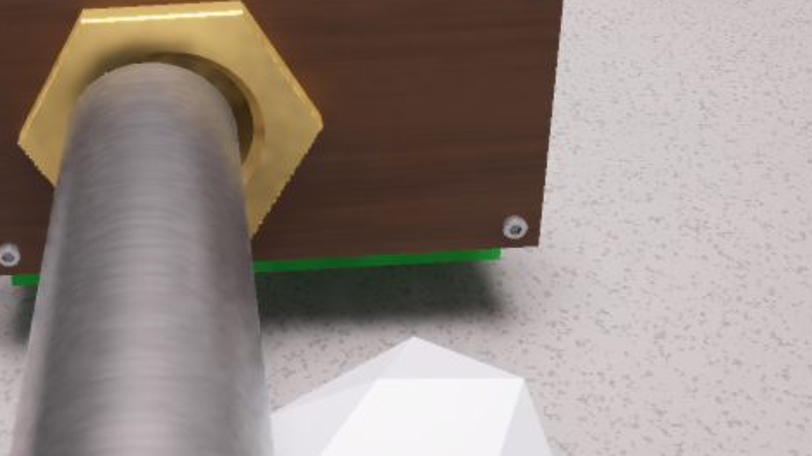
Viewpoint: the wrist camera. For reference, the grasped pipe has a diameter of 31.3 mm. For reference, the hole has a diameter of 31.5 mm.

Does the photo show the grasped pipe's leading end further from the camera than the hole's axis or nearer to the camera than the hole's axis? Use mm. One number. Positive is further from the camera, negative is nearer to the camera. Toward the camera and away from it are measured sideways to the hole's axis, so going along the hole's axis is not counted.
-2.4

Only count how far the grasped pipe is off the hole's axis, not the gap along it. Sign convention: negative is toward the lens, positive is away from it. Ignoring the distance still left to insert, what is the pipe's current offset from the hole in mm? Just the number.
-2.4

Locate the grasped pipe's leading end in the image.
(151, 139)

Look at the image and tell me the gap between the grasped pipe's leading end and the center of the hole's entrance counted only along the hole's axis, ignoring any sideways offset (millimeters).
5.0 mm

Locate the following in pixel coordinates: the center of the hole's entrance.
(170, 136)

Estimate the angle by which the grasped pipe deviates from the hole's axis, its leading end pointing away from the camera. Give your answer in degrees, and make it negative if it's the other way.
0

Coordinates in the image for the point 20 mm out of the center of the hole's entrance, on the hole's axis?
(170, 198)

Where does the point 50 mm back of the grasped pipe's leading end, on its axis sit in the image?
(146, 331)

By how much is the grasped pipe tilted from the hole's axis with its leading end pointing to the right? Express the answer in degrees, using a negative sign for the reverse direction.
0

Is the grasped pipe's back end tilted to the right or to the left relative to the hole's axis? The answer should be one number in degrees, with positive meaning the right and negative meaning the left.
0

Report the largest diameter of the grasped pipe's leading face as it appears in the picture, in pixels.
172 px

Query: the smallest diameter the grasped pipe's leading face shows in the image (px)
147 px
